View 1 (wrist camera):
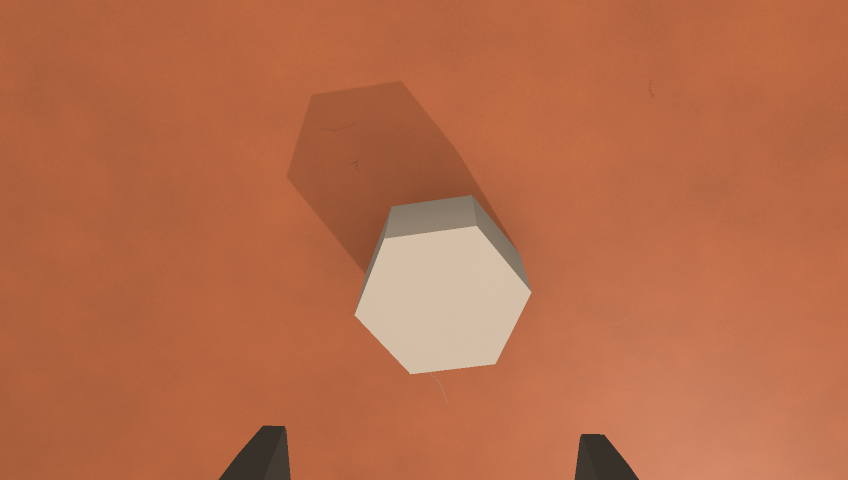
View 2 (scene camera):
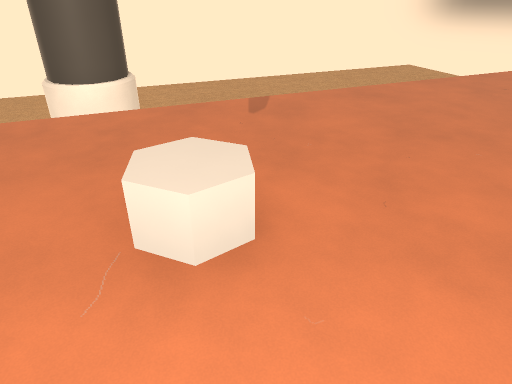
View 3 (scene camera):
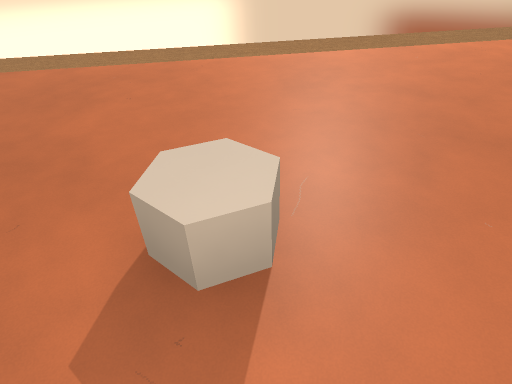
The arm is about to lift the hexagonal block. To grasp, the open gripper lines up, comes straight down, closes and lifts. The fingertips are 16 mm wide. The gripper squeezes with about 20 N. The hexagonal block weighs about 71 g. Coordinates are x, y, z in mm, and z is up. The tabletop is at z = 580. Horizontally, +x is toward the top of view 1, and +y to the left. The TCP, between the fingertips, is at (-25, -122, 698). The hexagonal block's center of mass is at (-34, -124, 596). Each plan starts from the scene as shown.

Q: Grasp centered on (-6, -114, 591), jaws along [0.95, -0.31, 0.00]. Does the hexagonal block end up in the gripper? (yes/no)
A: no

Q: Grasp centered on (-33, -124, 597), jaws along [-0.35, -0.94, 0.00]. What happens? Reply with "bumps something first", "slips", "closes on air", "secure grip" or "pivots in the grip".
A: secure grip

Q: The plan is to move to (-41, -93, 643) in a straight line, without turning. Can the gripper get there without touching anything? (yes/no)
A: yes

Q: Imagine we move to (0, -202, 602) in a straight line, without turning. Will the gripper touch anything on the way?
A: No.

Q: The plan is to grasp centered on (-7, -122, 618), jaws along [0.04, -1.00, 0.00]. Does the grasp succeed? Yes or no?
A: No

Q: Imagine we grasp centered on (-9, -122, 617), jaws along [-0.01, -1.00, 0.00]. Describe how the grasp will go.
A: The fingers miss it, and close on air.

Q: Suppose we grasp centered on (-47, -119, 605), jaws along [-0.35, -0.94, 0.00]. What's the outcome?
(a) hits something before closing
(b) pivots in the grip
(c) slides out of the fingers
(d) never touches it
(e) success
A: e

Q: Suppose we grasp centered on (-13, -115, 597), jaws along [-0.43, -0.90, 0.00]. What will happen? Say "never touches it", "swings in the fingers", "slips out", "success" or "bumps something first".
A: bumps something first

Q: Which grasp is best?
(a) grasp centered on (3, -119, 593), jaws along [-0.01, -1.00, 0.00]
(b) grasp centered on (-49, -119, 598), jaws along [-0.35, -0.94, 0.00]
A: (b)

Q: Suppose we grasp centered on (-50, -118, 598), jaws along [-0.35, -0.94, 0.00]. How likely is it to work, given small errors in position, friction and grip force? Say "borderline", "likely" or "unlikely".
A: likely
